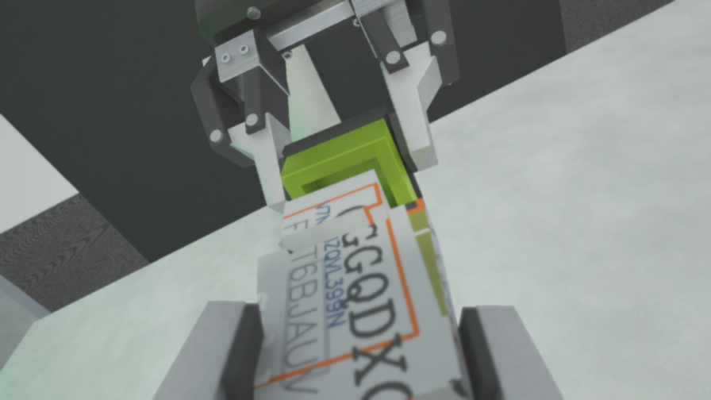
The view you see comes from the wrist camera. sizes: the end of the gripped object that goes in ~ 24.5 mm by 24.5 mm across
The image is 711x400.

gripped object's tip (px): [346, 220]
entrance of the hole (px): [354, 204]
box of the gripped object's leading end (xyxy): [288, 169, 400, 264]
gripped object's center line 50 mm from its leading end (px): [363, 389]
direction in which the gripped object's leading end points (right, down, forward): [-0.07, -0.52, 0.85]
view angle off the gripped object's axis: 34°
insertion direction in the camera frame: [0.02, -0.53, 0.85]
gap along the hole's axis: 16 mm
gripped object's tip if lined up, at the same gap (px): [353, 235]
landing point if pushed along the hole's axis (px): [348, 190]
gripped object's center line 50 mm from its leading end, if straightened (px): [335, 392]
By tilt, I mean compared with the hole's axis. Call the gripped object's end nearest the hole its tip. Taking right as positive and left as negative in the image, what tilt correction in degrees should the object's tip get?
5°
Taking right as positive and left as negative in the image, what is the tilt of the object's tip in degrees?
-5°
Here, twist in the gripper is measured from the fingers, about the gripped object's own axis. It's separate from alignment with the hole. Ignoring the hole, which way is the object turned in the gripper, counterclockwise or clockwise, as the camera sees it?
It's turned counterclockwise in the gripper.
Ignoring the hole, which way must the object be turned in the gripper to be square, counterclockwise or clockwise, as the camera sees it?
It must be turned clockwise in the gripper.
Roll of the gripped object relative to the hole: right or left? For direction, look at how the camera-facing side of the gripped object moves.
right
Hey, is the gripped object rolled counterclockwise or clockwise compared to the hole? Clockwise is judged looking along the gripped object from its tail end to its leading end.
clockwise
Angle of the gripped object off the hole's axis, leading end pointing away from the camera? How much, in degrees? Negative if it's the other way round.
1
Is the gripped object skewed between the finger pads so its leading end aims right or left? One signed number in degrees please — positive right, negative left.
-5
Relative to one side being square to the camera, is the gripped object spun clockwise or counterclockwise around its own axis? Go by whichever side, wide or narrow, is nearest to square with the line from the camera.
counterclockwise
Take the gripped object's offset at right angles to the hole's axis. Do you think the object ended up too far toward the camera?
Yes
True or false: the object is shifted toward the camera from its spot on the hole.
True
